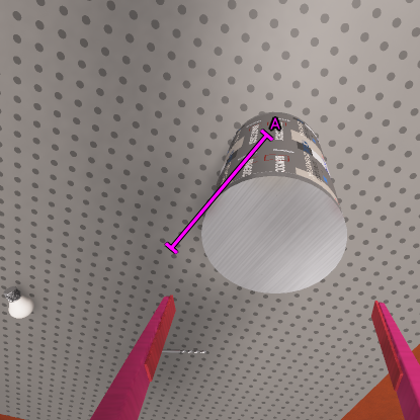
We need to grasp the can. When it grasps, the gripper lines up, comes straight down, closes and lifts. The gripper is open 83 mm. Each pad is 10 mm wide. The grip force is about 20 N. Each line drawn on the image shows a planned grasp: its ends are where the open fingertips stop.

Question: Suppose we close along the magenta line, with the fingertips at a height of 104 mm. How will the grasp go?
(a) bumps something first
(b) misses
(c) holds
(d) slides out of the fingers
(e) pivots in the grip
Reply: d
